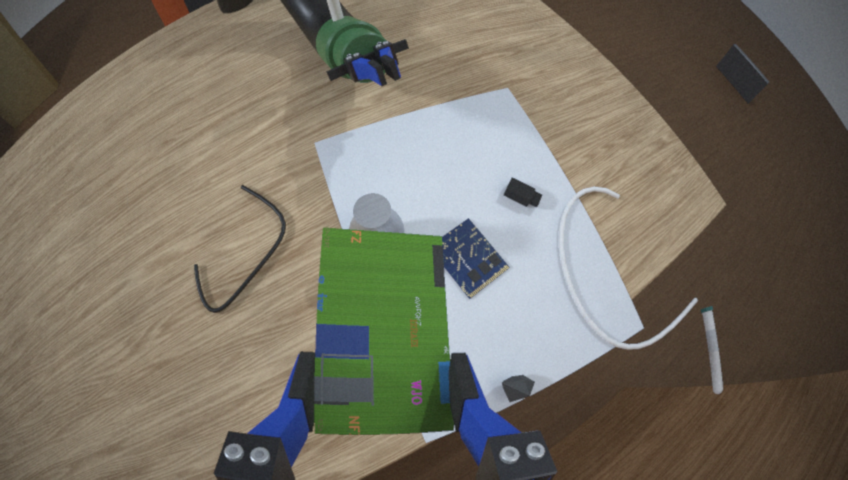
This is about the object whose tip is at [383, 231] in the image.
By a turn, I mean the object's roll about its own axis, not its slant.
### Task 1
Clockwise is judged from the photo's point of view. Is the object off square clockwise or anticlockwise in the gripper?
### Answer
Clockwise
